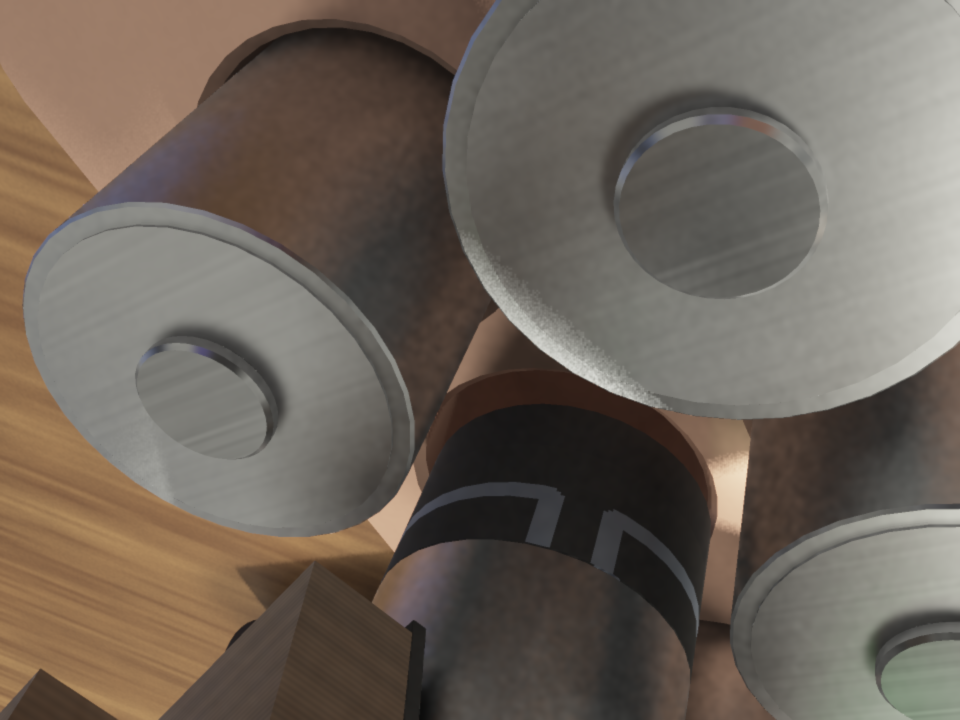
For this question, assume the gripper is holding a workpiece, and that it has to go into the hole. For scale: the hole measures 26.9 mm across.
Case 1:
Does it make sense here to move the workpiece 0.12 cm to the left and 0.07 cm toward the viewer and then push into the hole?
Yes. It's already straight, so go ahead.

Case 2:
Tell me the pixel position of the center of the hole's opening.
(559, 490)

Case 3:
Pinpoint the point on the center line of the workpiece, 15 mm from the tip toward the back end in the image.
(529, 641)

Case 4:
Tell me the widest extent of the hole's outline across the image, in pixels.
291

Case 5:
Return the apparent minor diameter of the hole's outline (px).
199

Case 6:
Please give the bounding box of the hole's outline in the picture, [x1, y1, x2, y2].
[423, 377, 706, 587]

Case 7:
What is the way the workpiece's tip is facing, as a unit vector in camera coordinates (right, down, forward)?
[0.27, -0.60, 0.75]

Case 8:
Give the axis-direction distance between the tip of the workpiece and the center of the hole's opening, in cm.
0.13

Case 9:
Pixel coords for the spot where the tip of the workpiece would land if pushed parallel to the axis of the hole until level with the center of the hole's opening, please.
(571, 499)

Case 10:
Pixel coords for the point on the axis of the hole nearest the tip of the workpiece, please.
(556, 500)

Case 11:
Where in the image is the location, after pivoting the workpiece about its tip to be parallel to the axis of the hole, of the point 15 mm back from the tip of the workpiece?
(529, 641)

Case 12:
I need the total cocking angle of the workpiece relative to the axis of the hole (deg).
0.0
